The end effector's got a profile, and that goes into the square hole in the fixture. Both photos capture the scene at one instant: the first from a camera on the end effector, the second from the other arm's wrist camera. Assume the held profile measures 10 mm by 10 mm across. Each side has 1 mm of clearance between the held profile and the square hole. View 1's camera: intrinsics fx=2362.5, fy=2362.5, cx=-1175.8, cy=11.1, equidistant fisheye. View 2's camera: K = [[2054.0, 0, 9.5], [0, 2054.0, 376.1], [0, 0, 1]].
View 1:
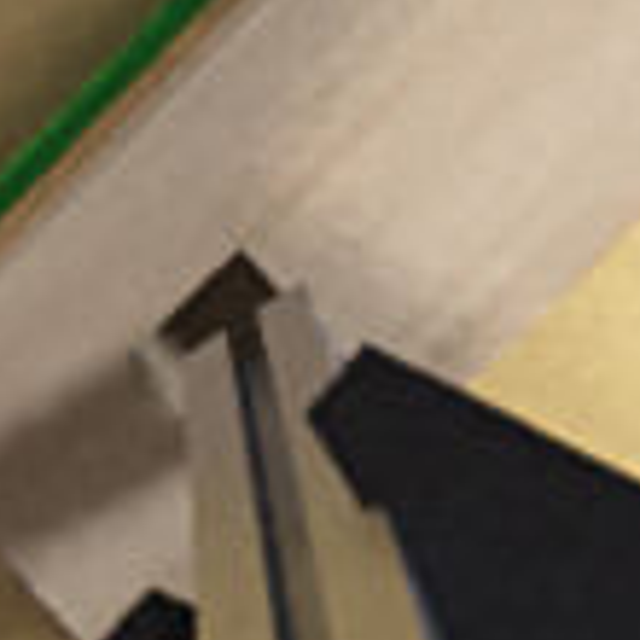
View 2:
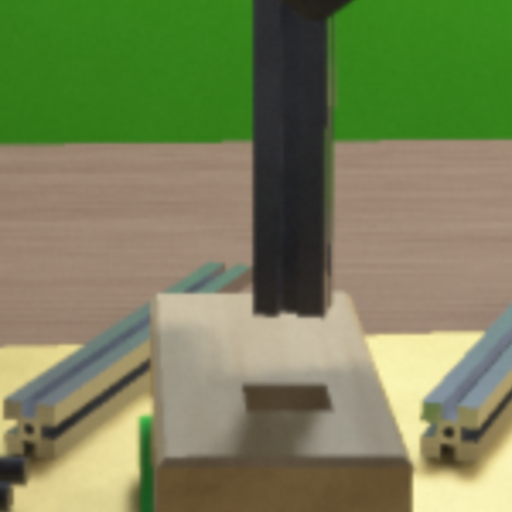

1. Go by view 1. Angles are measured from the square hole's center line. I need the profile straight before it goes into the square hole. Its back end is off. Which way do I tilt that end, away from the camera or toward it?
Away from the camera.

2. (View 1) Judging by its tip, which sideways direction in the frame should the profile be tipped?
Right

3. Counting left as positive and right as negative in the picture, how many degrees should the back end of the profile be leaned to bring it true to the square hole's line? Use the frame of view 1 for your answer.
4°

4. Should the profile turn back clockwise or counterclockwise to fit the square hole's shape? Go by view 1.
counterclockwise

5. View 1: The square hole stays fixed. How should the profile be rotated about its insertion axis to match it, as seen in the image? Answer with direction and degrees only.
counterclockwise 12 degrees

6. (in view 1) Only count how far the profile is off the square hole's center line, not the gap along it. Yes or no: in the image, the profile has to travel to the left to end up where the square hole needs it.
Yes

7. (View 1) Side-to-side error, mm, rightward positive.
3.1 mm

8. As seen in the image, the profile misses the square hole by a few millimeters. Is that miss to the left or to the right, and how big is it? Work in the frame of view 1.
To the right, 3.1 mm

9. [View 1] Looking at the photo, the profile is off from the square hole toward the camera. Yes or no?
Yes

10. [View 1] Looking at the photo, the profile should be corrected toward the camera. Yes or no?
No

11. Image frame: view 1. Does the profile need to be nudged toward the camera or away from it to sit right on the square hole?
Away from it

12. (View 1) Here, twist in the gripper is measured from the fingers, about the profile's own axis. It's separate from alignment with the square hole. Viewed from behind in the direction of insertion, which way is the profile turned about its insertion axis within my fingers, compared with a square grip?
Clockwise
